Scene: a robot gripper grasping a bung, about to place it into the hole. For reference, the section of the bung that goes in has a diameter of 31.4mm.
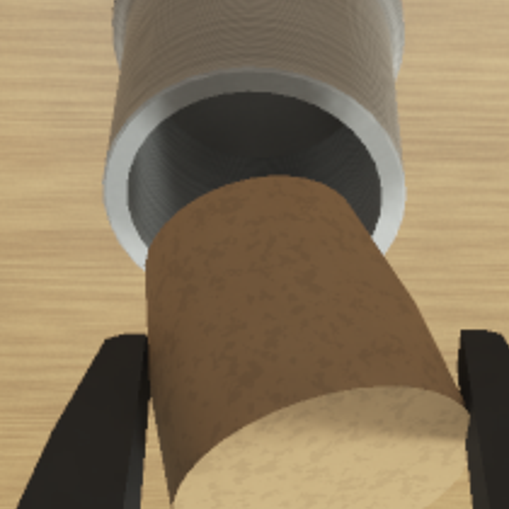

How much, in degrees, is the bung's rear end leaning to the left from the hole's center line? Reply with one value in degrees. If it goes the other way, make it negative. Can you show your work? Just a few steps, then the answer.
Leading end at [252, 254]
30 mm back along its center line: [322, 465]
If it were straight, that would be at [247, 442]
The difference has a component of 76.5 px to the right
At about 9.58 px/mm, that's 76.5 / 9.58 = 8.0 mm
Its rear end leans asin(8.0 / 30) = 15° that way, so its leading end points to the left
Final answer: -15
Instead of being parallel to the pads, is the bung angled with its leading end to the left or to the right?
left
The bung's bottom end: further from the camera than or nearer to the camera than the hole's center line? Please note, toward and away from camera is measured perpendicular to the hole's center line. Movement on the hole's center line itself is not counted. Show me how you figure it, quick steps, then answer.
Leading end at [252, 254], hole at [255, 201]
Gap along the axis ≈ 13.3 mm
Pushed straight in, it lands at [254, 186]
Its miss has a component of 14.9 px nearer to the camera
Scale that way ≈ 6.42 px/mm
Offset = 14.9 / 6.42 = 2.3 mm
Final answer: nearer
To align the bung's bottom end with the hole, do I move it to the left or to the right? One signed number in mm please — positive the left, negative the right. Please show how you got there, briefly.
Leading end at [252, 254], hole at [255, 201]
Gap along the axis ≈ 13.3 mm
Pushed straight in, it lands at [254, 186]
Its miss has a component of 0.8 px to the left
Scale that way ≈ 7.96 px/mm
Offset = 0.8 / 7.96 = 0.1 mm
Final answer: -0.1
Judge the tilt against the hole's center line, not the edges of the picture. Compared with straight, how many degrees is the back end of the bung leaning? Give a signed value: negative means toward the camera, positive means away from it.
+10°
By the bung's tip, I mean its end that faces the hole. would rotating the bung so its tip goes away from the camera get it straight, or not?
yes
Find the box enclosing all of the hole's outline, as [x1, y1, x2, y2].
[126, 92, 381, 296]
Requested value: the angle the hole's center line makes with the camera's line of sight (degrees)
37
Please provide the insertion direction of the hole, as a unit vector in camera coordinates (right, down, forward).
[-0.03, -0.72, 0.69]
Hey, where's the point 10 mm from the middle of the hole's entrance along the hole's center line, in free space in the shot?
[253, 252]
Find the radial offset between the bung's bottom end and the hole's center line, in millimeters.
2.3
